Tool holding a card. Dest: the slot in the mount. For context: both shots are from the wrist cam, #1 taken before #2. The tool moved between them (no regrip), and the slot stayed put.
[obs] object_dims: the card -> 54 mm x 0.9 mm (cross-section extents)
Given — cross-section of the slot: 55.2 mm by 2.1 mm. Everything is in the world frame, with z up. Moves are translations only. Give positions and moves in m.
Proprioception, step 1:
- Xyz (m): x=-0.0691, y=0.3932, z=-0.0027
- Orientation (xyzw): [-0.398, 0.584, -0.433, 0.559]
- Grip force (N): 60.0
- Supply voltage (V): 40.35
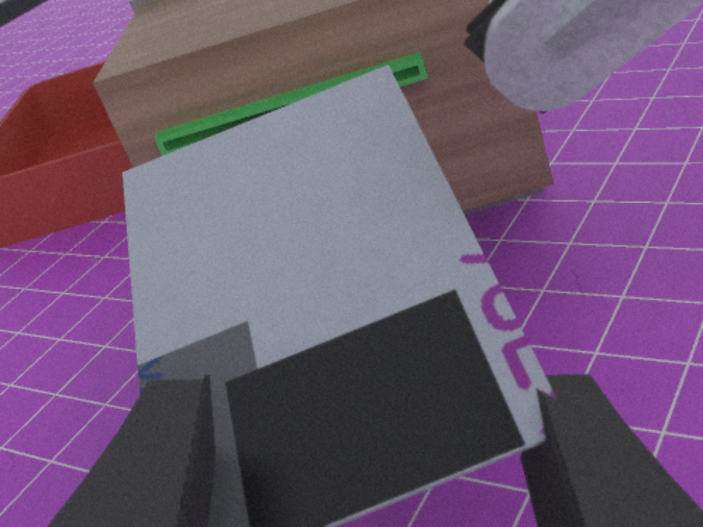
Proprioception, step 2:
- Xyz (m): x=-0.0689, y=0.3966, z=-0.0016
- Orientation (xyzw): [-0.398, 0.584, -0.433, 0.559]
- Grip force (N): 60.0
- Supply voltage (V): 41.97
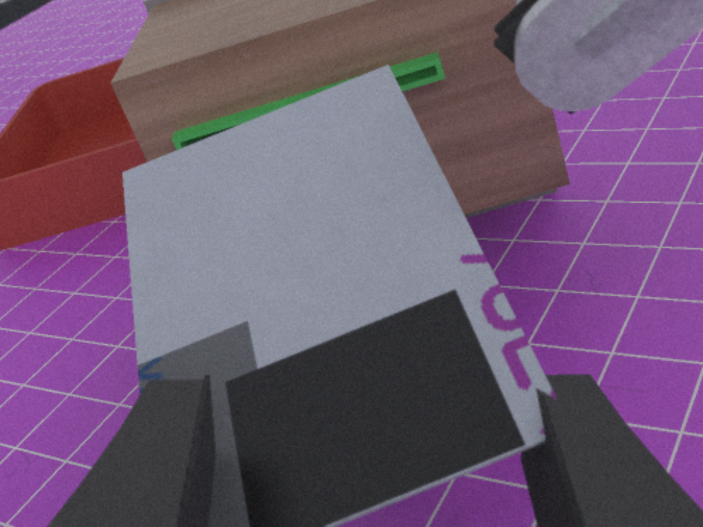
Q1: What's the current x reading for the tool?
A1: -0.0689

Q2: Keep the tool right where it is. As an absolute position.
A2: x=-0.0689, y=0.3966, z=-0.0016

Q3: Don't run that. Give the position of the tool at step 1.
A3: x=-0.0691, y=0.3932, z=-0.0027
